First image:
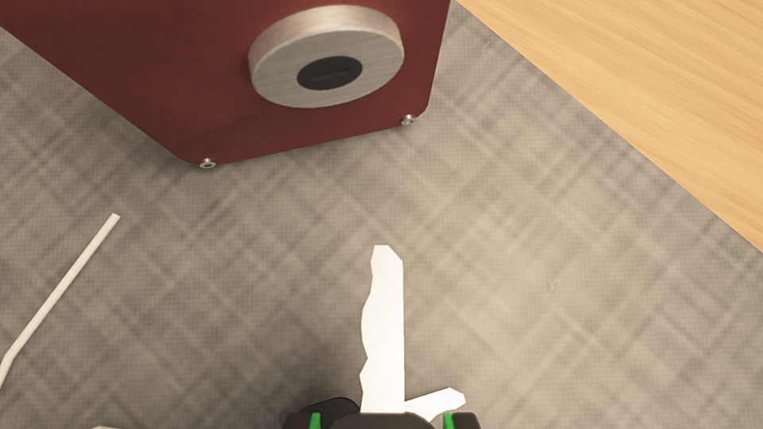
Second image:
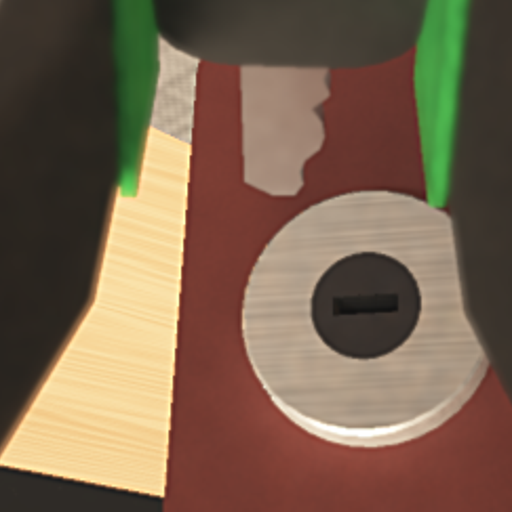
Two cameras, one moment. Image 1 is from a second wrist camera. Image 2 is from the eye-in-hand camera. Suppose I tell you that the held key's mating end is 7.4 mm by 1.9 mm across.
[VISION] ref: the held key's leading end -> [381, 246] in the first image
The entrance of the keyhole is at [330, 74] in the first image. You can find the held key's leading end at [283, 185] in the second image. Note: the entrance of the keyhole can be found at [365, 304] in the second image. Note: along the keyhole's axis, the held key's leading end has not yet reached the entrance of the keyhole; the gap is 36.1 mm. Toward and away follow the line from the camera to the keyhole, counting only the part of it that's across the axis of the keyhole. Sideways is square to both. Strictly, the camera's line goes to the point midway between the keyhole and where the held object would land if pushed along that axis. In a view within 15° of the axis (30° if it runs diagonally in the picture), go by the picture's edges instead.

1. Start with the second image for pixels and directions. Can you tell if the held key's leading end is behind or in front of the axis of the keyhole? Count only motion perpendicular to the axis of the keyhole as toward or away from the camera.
In front
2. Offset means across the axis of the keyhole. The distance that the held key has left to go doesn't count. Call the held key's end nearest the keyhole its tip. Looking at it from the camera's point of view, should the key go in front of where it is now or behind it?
behind
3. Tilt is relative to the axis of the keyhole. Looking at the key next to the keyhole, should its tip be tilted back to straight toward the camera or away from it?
Its tip should be tilted back toward the camera.
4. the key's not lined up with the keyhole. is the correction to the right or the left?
to the right
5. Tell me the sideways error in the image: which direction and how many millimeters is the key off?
Left, 3 mm
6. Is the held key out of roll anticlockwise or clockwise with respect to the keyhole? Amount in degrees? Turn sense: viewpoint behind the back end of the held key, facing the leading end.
Clockwise, 1°
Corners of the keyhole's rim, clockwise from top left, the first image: [309, 75], [348, 67], [349, 72], [311, 80]
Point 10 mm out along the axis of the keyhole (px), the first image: [340, 120]
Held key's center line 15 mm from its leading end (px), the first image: [381, 331]
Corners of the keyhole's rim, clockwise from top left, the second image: [333, 297], [397, 293], [398, 311], [333, 315]
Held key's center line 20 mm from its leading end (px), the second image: [286, 94]
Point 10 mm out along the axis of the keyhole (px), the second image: [351, 270]
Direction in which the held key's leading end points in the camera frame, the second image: [-0.02, 0.54, 0.84]
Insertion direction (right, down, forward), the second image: [0.20, 0.60, 0.78]
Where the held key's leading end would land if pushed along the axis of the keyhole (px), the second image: [346, 324]
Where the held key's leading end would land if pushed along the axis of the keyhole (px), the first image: [340, 66]
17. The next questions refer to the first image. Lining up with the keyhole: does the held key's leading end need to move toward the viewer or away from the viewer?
Away
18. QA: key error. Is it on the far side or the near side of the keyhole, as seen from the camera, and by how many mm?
Near side, 2 mm
